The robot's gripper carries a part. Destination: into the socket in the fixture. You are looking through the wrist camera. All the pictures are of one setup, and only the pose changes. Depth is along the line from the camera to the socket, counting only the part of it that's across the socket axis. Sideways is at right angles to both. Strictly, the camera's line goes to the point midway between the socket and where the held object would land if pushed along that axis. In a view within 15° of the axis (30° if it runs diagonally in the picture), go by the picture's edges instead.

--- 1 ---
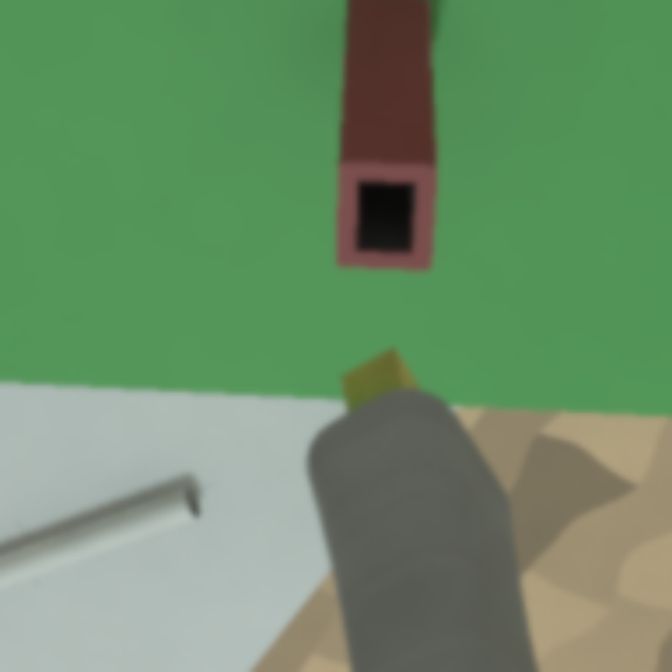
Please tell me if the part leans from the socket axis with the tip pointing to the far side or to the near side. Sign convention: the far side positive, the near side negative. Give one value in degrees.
9

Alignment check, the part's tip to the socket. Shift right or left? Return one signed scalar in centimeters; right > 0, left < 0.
-0.04

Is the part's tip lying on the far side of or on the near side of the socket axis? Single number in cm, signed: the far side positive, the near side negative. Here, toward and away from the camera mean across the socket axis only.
0.27
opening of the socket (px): (385, 217)
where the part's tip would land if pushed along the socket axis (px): (389, 238)
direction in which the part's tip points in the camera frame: [0.00, -0.31, 0.95]

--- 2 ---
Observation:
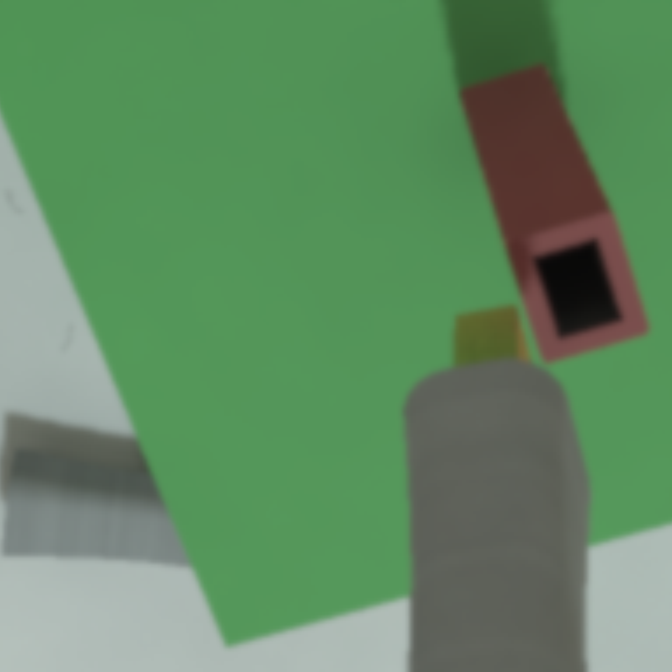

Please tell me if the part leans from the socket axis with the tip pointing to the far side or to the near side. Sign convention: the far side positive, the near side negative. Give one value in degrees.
-2

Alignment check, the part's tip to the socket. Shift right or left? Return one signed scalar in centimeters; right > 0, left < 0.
0.89

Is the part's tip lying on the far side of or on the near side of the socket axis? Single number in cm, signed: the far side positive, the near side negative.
0.18
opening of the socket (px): (578, 289)
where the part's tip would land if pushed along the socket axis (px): (492, 331)
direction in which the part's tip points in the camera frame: [0.14, -0.40, 0.90]

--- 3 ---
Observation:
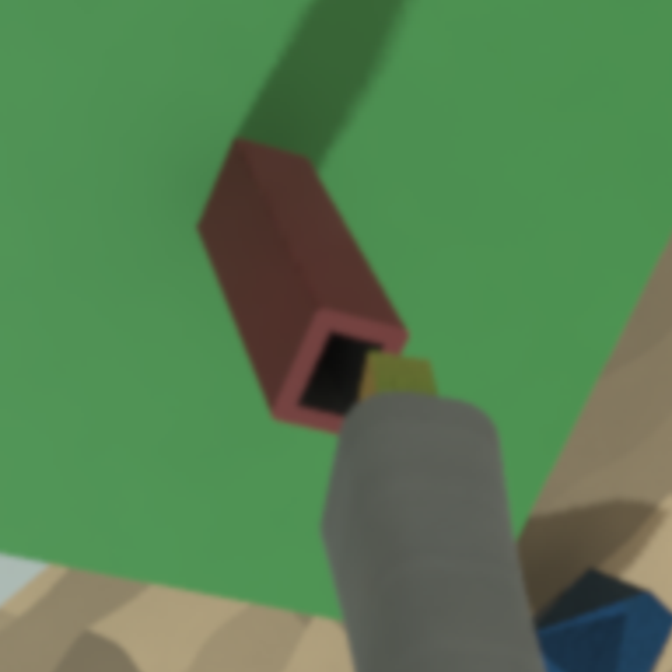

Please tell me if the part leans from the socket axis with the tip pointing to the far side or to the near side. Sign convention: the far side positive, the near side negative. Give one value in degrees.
8

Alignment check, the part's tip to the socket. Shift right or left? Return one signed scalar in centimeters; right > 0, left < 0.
-0.36

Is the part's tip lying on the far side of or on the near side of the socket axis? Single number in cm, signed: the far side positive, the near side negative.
-0.35
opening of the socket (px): (340, 375)
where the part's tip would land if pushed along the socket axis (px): (359, 333)
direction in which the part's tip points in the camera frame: [0.00, -0.31, 0.95]

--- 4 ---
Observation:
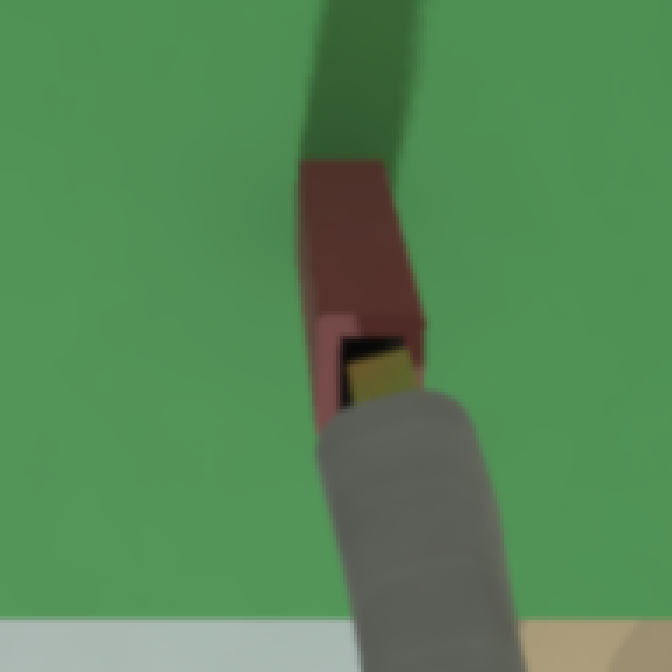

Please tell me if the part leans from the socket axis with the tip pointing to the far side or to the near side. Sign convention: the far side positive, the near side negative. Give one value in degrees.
0

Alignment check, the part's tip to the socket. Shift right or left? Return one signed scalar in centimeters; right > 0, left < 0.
-0.16

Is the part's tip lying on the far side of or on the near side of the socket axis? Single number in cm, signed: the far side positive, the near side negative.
-0.10
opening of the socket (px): (370, 377)
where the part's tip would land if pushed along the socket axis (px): (384, 365)
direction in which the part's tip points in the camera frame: [0.00, -0.31, 0.95]

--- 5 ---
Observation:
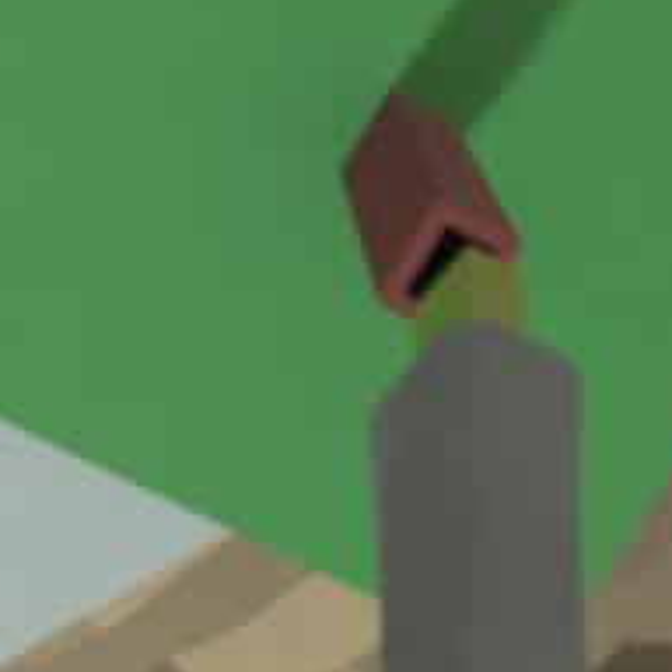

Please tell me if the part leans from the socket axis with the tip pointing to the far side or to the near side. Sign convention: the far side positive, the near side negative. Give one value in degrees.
-11

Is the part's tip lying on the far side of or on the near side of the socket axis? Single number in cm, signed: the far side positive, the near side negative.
-0.80
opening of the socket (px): (449, 272)
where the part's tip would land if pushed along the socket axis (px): (431, 203)
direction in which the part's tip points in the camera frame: [0.10, -0.51, 0.85]

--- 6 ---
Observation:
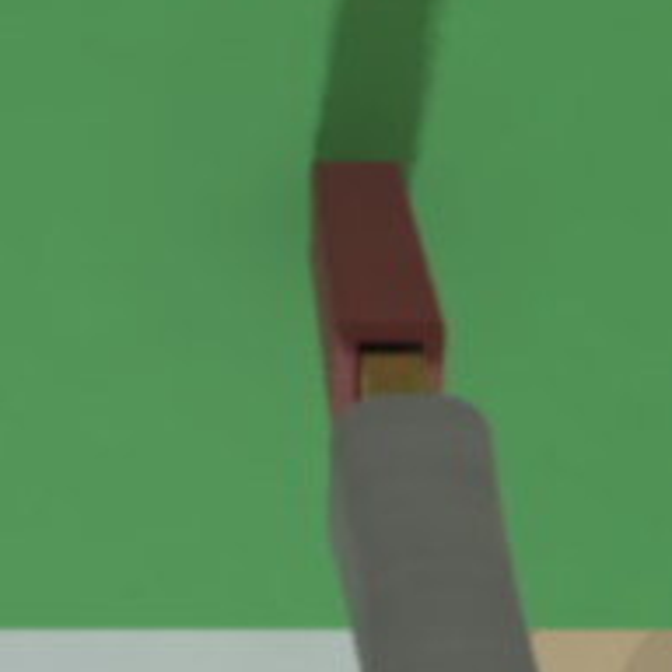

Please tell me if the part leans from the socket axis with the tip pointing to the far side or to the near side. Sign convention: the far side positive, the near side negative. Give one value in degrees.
0

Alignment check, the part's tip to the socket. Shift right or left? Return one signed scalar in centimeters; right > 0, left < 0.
0.00

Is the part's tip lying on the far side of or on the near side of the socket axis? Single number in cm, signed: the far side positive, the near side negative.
0.00
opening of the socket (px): (388, 384)
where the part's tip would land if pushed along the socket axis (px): (388, 384)
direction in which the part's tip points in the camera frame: [0.00, -0.31, 0.95]
